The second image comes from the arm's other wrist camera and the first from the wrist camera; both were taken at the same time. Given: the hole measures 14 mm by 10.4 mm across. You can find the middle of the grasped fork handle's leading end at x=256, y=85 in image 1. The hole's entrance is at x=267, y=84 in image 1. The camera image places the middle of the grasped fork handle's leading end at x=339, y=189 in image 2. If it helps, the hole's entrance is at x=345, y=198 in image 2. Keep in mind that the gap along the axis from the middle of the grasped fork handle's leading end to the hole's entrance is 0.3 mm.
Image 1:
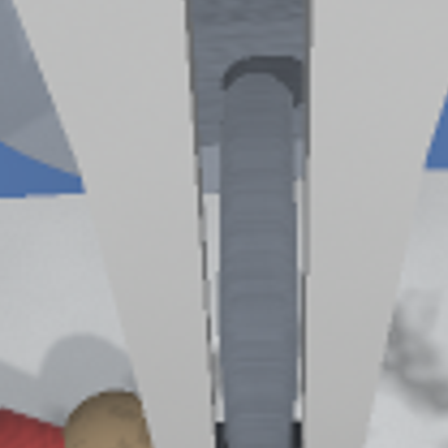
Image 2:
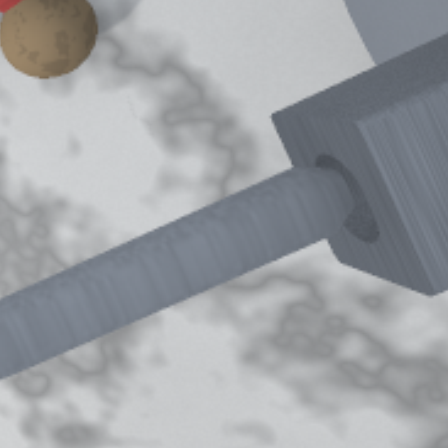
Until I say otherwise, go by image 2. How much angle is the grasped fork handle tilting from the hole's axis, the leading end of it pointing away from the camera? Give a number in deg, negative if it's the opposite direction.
+2.5
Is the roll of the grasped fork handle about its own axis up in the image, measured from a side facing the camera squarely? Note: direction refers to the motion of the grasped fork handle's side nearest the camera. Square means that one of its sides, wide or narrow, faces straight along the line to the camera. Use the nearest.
no
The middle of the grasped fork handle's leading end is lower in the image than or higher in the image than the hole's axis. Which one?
higher
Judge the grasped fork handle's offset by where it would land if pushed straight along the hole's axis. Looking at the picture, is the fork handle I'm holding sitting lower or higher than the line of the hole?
higher
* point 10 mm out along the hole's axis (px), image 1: x=268, y=127
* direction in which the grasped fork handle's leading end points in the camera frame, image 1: [-0.01, -0.81, 0.59]
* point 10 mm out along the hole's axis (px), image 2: x=275, y=229
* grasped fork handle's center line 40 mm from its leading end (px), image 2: x=71, y=308
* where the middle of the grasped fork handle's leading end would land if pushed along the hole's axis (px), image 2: x=341, y=188
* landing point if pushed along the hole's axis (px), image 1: x=256, y=84
